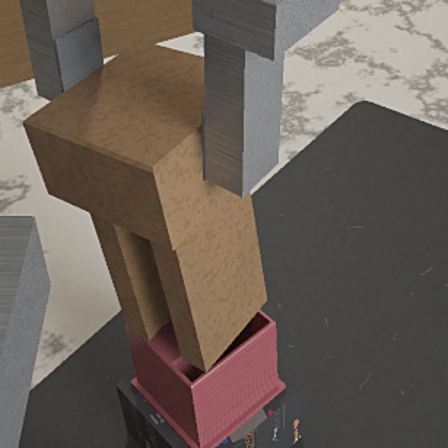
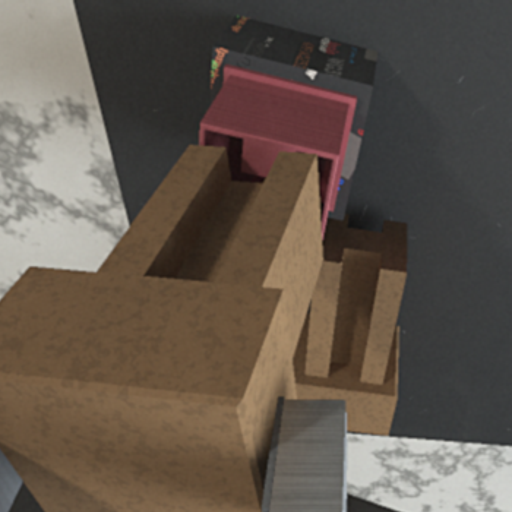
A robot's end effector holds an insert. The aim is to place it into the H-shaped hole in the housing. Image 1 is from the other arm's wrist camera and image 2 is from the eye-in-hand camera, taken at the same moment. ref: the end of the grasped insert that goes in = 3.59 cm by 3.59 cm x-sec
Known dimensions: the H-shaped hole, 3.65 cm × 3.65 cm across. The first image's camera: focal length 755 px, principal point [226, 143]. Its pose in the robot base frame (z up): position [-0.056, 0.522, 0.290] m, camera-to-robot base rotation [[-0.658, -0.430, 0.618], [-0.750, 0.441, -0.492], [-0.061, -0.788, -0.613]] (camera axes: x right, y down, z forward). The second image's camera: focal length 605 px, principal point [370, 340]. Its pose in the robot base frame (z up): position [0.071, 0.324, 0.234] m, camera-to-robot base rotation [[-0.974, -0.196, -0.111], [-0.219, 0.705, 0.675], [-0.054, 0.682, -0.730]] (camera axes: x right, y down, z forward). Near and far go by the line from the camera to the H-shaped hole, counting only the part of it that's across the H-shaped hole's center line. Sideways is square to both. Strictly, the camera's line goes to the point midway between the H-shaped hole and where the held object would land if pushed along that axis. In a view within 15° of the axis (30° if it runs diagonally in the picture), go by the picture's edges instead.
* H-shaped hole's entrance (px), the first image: [199, 320]
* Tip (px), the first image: [197, 314]
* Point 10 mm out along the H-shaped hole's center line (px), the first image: [196, 302]
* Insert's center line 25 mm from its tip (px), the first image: [185, 265]
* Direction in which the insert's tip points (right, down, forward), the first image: [0.14, 0.80, 0.59]
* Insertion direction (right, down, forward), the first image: [0.06, 0.79, 0.61]
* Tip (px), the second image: [260, 206]
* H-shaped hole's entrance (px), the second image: [263, 200]
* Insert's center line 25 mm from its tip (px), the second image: [236, 256]
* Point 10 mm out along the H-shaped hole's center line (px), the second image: [257, 218]
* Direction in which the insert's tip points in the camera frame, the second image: [0.13, -0.69, 0.71]
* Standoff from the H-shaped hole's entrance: 3 mm
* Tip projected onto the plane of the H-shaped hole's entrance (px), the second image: [262, 200]
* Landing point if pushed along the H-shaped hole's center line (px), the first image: [198, 320]
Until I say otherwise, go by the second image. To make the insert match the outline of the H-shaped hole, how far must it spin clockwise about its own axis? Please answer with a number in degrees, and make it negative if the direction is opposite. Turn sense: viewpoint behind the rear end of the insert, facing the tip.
12
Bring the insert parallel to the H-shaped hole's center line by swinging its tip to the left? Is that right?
Yes
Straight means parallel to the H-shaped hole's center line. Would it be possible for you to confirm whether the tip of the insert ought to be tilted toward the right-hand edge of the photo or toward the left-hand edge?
It ought to be tilted toward the left-hand edge.
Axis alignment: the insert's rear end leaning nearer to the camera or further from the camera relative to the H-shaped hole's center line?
Further
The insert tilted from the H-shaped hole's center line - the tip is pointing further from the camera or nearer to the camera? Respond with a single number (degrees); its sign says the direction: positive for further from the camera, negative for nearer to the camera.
-3
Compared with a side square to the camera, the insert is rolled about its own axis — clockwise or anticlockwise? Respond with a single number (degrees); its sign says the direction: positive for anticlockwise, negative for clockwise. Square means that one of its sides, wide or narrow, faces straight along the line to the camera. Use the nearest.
28
